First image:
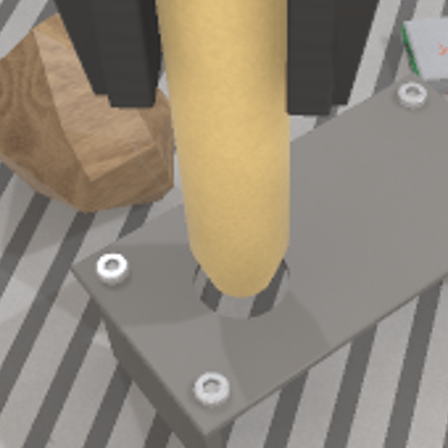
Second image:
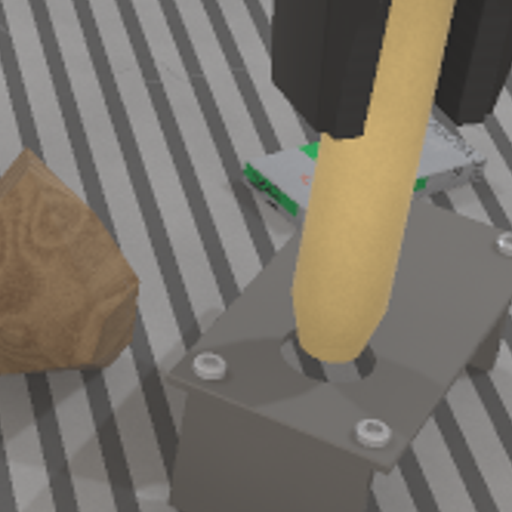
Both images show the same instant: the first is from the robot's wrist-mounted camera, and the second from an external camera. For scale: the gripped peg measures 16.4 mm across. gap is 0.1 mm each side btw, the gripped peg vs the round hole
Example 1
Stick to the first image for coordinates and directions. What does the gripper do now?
It's lined up and straight, so guide it straight in.
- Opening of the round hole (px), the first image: [242, 278]
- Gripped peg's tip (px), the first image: [241, 271]
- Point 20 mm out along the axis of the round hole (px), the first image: [238, 206]
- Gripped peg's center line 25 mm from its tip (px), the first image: [235, 176]
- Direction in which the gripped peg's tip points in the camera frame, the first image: [-0.01, 0.54, 0.84]
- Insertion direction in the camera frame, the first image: [-0.02, 0.54, 0.84]
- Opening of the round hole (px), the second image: [328, 353]
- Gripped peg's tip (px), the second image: [330, 343]
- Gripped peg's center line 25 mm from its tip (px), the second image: [354, 224]
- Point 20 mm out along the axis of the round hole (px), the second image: [348, 259]
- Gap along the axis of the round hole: 2 mm
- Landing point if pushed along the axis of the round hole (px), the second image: [327, 353]
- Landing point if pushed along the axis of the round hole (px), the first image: [241, 278]
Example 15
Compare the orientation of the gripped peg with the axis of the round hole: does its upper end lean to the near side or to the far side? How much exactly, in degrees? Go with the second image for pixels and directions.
0°
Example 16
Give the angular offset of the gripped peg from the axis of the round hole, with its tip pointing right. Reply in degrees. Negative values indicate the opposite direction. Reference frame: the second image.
0
